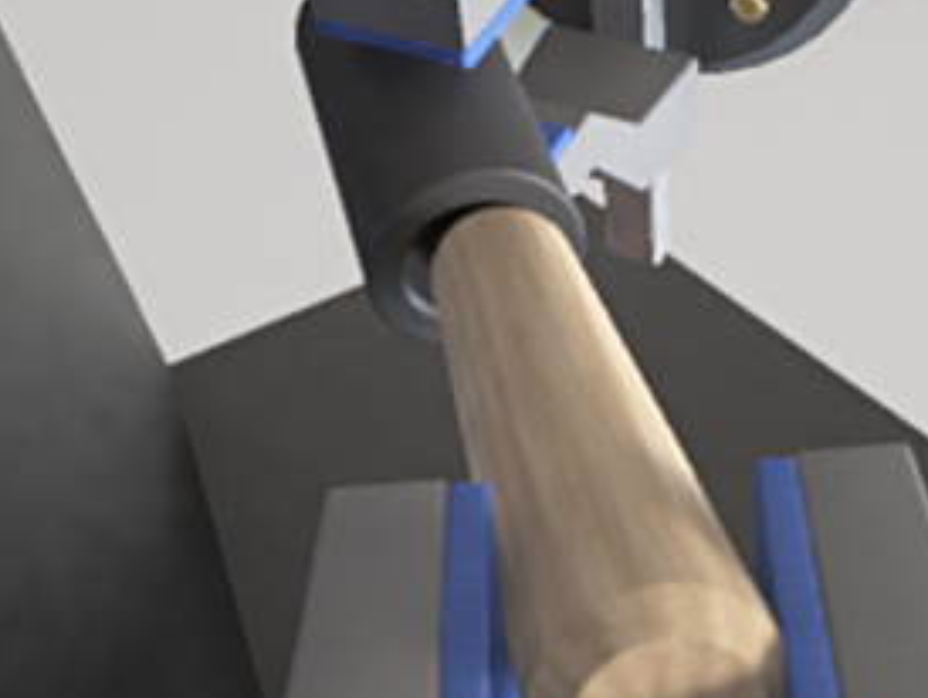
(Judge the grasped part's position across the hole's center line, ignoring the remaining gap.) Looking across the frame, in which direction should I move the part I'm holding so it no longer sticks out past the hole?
To the left.
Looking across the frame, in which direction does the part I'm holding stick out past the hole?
To the right.
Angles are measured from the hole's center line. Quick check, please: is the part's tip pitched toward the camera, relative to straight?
No
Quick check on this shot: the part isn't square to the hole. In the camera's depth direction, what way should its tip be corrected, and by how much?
Toward the camera, 27°
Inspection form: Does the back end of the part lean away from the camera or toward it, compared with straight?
The back end leans 27° toward the camera.
